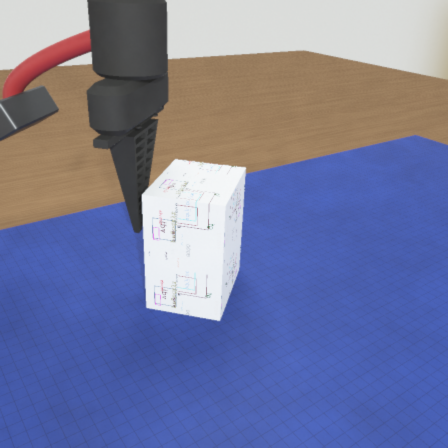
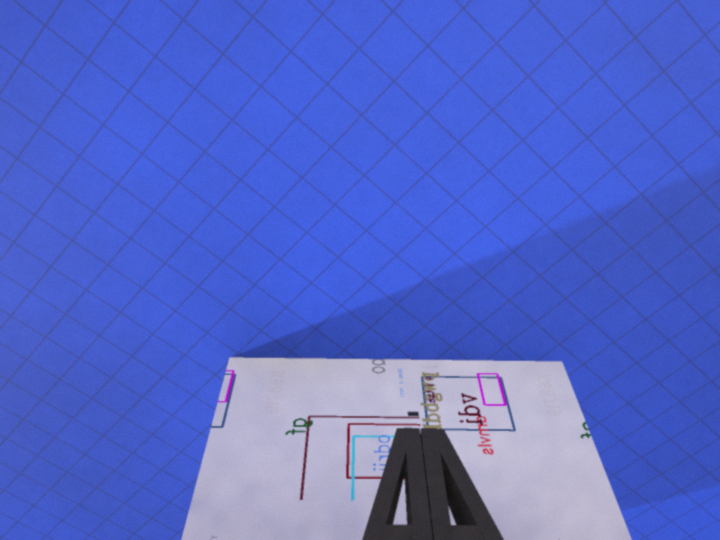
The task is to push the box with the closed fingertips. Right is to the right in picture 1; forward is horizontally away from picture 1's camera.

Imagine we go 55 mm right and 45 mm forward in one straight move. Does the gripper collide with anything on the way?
Yes.
